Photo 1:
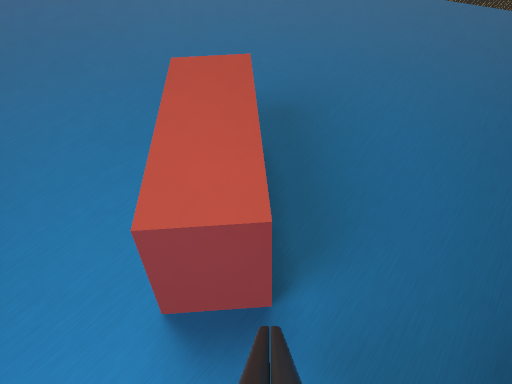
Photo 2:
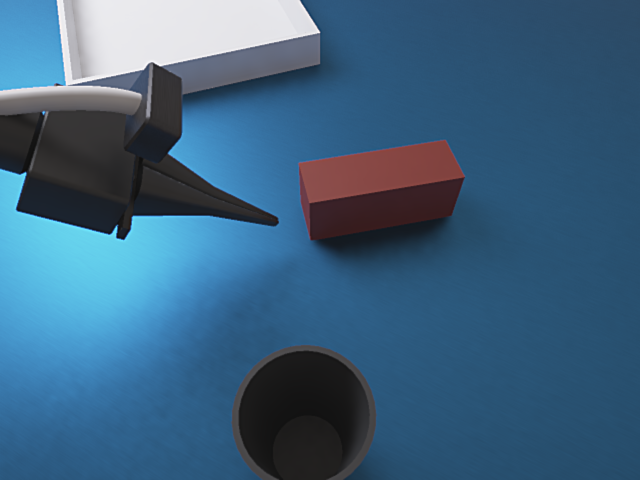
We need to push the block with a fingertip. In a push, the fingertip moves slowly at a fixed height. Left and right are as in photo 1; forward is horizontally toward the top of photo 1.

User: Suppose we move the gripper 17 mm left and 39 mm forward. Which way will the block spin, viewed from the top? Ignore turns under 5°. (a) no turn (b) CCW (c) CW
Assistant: a

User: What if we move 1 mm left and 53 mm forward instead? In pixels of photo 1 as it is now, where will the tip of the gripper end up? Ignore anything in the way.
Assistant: (264, 213)

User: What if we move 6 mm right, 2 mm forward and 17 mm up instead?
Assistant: (290, 298)

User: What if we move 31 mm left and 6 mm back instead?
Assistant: (167, 354)

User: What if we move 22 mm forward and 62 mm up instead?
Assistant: (267, 127)

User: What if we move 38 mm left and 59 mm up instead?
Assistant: (87, 202)

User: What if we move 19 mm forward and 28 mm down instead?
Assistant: (268, 322)
